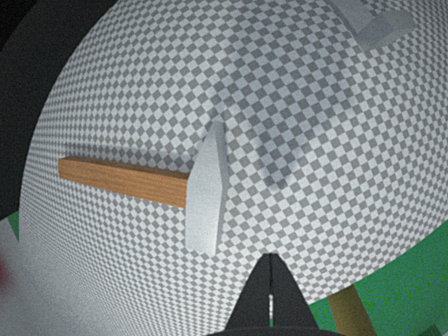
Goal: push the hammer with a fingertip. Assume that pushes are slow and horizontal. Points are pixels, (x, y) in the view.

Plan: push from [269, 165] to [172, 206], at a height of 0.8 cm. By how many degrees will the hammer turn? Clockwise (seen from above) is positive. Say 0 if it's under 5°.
0
